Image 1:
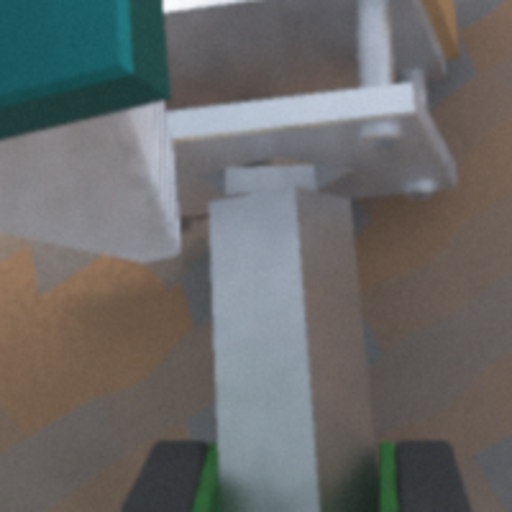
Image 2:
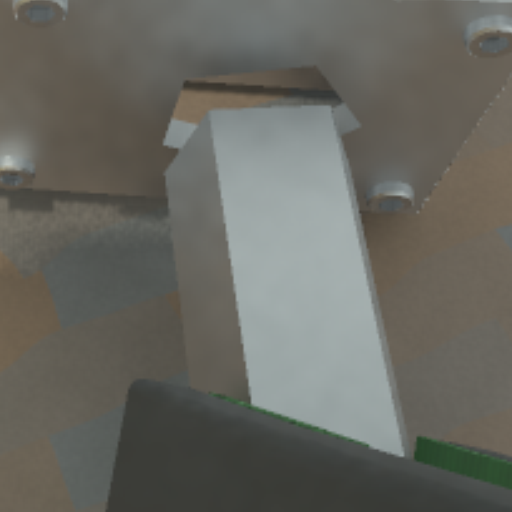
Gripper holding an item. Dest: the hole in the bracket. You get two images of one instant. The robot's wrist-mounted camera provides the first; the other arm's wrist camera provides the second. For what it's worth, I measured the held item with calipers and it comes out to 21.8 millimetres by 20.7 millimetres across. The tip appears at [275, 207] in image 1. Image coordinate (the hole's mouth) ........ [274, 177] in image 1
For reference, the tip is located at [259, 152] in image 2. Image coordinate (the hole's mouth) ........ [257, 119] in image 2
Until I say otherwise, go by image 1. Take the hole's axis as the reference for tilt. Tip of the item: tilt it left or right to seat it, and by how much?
Right by 2°

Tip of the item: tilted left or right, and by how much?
Left by 2°

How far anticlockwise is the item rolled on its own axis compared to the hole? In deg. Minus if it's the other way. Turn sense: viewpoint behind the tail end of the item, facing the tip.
-11

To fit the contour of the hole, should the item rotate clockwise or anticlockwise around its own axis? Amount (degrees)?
Anticlockwise, 11°

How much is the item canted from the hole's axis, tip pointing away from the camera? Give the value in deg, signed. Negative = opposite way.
3
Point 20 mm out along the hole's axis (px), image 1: [277, 315]
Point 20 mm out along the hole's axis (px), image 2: [271, 272]
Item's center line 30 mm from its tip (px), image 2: [301, 395]
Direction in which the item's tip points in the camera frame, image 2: [-0.01, -0.79, 0.61]
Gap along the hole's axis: 4.5 mm
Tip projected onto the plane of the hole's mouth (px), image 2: [257, 120]
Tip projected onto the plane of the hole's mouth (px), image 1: [274, 178]

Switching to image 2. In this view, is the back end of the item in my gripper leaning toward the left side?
No

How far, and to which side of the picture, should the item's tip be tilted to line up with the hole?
4° to the right
